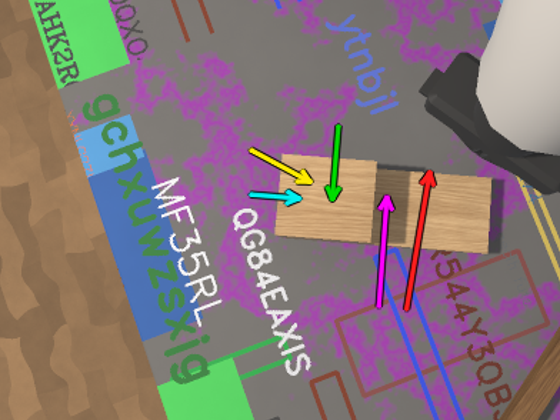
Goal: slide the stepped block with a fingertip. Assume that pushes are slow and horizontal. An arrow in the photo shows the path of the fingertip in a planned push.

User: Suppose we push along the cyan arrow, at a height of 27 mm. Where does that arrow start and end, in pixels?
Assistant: From (250, 194) to (298, 198)

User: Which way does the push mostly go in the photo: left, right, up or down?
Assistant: right

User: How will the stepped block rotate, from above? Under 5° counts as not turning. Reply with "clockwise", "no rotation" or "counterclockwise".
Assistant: no rotation
